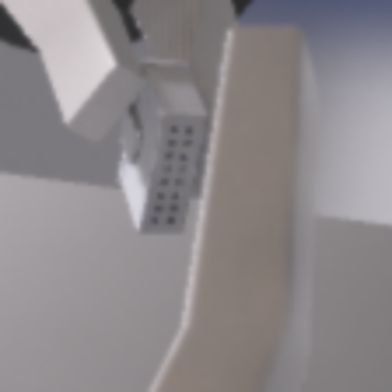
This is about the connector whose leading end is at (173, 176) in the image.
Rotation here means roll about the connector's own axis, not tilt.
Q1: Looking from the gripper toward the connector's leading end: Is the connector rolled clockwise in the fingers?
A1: yes
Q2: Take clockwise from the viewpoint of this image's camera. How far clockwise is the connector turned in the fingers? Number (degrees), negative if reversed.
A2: -28
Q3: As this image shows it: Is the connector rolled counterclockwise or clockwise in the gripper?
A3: counterclockwise
